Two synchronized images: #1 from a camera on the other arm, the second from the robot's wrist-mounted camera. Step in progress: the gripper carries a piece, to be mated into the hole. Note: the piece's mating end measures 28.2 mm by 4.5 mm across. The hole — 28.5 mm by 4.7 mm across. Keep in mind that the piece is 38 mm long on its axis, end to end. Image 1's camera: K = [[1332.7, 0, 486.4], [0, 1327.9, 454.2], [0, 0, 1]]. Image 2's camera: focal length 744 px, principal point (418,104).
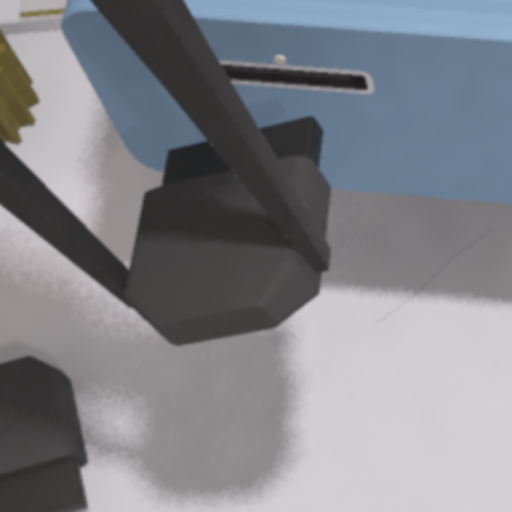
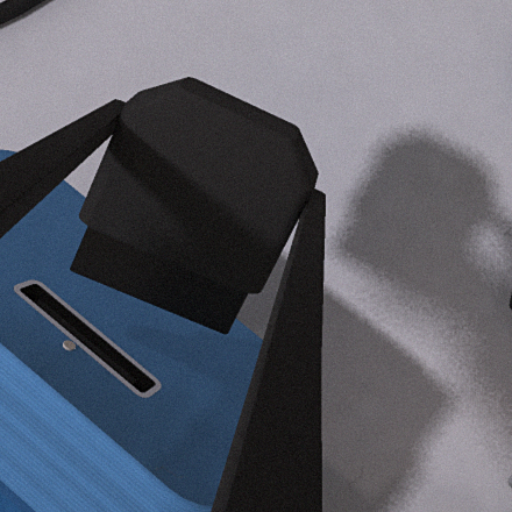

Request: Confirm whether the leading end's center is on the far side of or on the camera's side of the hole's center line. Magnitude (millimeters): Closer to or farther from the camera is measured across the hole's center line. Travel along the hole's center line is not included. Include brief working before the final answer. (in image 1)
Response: Image 1: leading end at (244,140), hole at (285,76)
Image 2: leading end at (152,297), hole at (87,336)
Let g be the gap along the axis, d the offset away from image 1's camera, and s the offset to the right in image 1
s ≈ -4.7 mm
In image 1 it looks 11.9 mm out along the axis: 0.85 g + 0.53 d + 0.01 s = 11.9
In image 2 it looks 5.4 mm across the axis (right is positive): 0.59 d - 0.81 s = 5.4
Solving: g = 12.4 mm, d = 2.7 mm
Final answer: far side, 2.7 mm
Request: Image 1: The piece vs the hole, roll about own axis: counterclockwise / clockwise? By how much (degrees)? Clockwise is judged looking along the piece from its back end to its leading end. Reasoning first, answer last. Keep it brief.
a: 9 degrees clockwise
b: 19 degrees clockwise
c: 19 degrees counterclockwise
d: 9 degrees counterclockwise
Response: Across its leading end, its midline runs from (173,157) to (319,122)
Matched to the hole, that would run from (162,139) to (327,141)
So it's rolled about 19° counterclockwise
Final answer: c
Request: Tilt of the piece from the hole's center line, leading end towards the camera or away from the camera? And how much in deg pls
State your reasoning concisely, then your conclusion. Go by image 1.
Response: Leading end at (244,140)
30 mm back along its center line: (222,284)
If it were straight, that would be at (213,300)
The difference has a component of 13.6 px towards the camera
At about 2.39 px/mm, that's 13.6 / 2.39 = 5.7 mm
Its back end leans asin(5.7 / 30) = 11° that way, so its leading end points away from the camera
Final answer: away, 11 degrees
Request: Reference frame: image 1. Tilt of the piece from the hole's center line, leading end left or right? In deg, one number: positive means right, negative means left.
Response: -2
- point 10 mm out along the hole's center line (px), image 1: (276,126)
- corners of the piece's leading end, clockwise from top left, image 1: (166,149), (313,113), (325,131), (180,165)
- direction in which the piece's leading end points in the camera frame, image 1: [0.03, -0.88, 0.47]
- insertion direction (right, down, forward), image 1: [0.11, -0.95, 0.30]
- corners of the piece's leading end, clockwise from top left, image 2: (78,257), (232,321), (226,336), (67,271)
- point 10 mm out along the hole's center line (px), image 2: (118,290)
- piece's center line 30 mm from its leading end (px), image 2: (221,150)
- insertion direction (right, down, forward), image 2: [-0.57, 0.82, 0.10]
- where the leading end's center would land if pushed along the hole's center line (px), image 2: (114,353)
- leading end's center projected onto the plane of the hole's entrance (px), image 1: (256,78)
